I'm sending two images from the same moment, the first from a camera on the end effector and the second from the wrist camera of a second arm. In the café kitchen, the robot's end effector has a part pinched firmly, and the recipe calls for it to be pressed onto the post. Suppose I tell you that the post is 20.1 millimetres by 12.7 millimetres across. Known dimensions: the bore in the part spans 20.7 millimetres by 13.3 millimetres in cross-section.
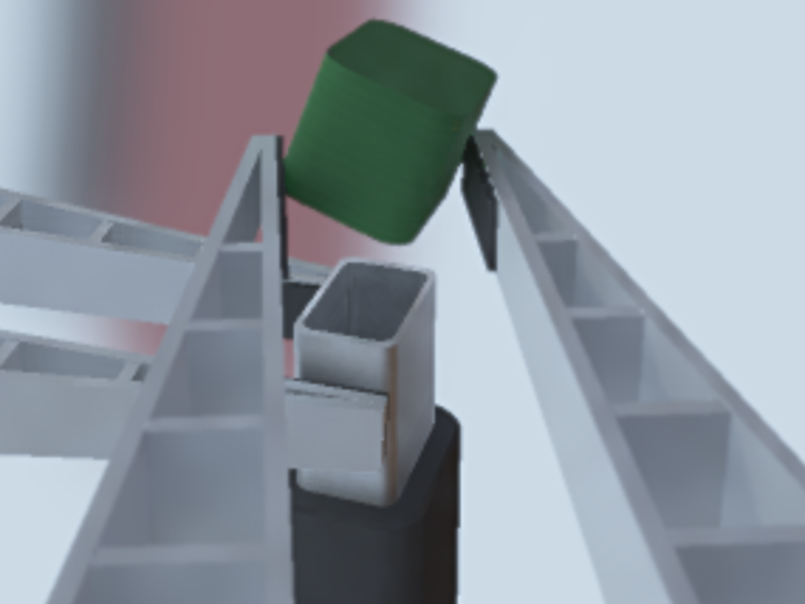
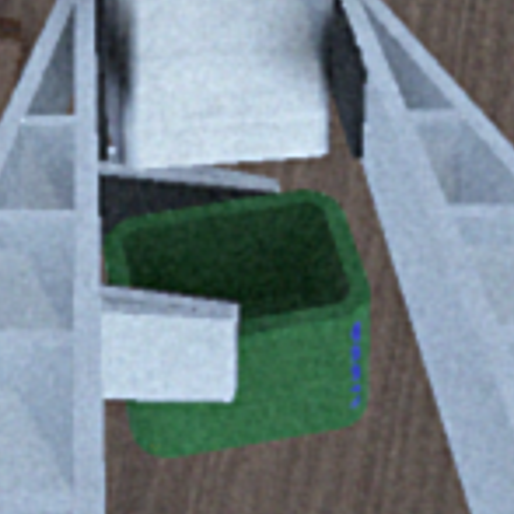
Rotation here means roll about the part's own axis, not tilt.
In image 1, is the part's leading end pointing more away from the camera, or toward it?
away

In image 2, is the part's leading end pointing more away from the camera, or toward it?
toward

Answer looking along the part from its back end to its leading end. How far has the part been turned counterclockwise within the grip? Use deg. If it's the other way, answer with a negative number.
-21.6
